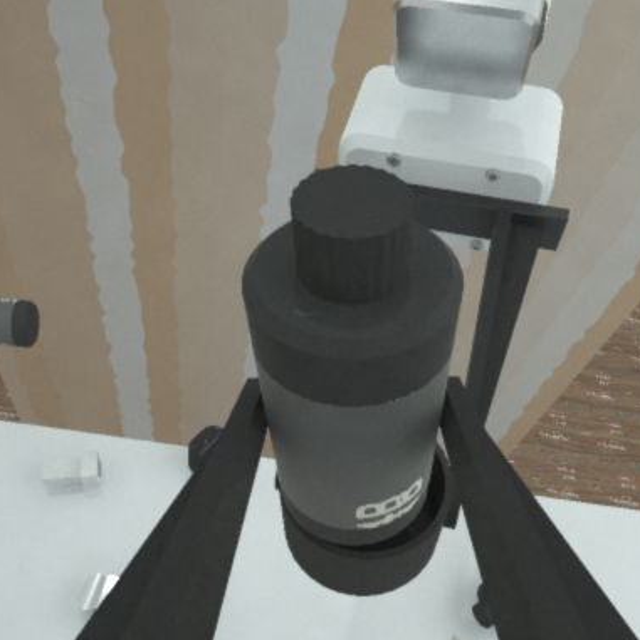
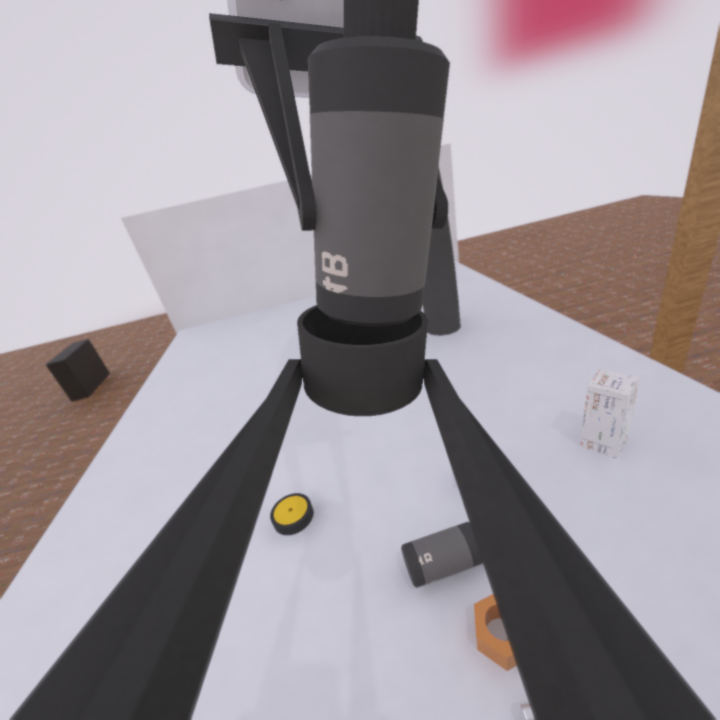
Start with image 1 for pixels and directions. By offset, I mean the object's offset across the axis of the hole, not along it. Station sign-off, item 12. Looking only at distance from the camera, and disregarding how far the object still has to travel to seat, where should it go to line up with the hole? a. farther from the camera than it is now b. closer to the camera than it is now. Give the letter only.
a
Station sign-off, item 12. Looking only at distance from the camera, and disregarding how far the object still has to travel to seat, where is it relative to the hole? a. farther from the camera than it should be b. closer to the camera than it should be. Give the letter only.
b
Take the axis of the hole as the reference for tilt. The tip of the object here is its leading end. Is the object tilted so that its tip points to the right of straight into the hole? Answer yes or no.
yes
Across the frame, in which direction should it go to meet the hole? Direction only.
right
